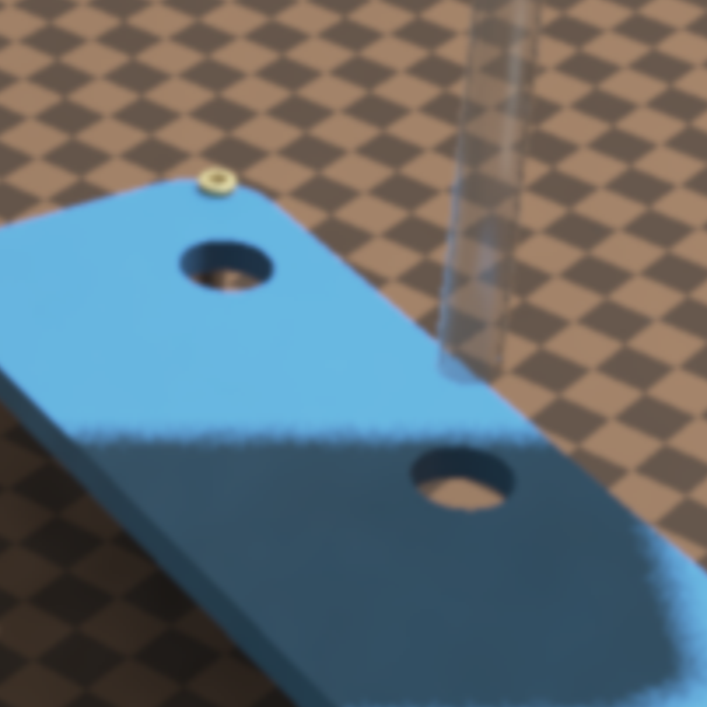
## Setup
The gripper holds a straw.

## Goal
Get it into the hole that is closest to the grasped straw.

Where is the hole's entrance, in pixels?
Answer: (463,476)
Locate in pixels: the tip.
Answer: (469,367)
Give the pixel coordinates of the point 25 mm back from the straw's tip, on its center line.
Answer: (486,206)
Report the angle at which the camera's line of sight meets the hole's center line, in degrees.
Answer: 54.8
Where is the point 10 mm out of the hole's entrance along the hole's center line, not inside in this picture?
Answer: (471,417)
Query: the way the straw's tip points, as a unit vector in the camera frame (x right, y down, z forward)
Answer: [0.00, 0.78, 0.63]
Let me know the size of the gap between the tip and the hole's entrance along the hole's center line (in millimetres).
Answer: 14
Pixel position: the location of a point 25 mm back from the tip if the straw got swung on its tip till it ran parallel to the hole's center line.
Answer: (491,209)
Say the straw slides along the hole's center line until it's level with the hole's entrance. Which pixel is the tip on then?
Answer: (457,451)
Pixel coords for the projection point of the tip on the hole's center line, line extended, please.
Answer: (475,392)
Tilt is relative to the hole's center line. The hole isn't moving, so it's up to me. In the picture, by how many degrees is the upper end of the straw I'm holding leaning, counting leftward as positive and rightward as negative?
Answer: 1.7°
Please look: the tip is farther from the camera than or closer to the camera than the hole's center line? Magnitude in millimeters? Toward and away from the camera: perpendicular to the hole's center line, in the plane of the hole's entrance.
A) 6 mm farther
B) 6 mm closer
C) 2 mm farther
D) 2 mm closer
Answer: A
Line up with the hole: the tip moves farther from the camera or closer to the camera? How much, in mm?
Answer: 6 mm closer
